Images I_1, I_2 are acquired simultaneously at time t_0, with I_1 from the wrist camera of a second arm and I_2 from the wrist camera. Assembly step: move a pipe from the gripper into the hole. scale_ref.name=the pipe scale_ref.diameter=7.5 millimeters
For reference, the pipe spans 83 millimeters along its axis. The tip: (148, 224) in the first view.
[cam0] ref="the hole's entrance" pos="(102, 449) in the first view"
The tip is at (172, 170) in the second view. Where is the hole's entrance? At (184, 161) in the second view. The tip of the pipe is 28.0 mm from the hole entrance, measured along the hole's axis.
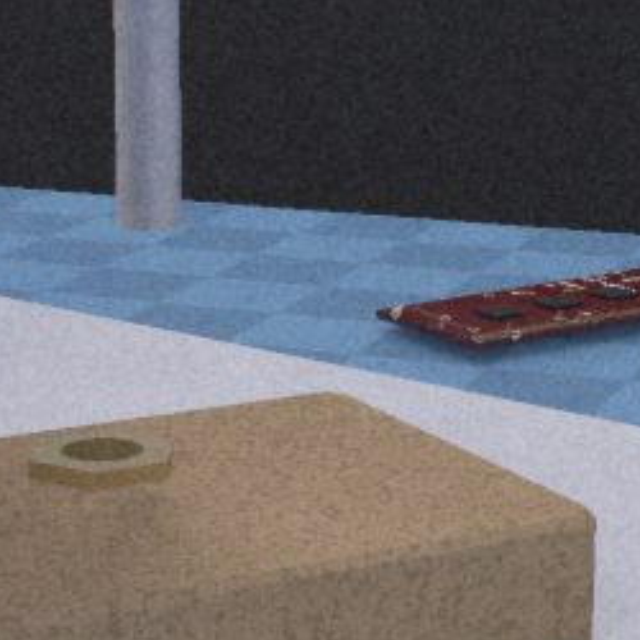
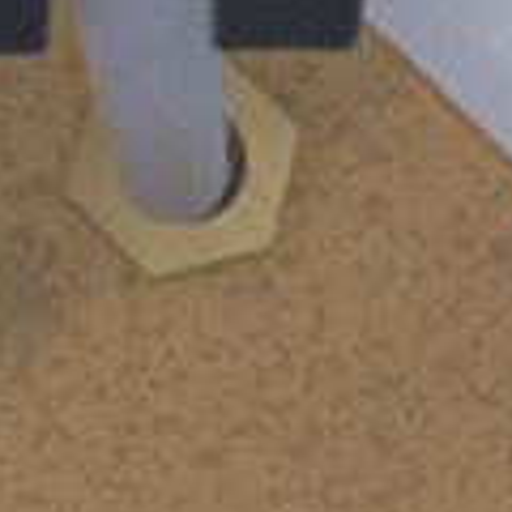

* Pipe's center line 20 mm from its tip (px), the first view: (147, 54)
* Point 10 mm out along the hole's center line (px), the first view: (100, 369)
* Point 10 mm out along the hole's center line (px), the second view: (180, 134)
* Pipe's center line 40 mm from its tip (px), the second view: (149, 25)
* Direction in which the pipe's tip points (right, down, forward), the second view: [0.03, 0.27, 0.96]
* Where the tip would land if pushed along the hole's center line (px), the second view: (183, 242)
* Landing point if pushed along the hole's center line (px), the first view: (151, 453)
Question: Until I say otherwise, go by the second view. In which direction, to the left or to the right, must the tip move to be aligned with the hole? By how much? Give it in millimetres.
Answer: Right, 0.1 mm
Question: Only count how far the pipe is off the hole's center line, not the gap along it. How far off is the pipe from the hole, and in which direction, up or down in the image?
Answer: 6.4 mm down
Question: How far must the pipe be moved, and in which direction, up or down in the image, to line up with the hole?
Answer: 6.4 mm up
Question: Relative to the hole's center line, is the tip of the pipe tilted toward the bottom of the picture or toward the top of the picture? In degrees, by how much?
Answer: 0°
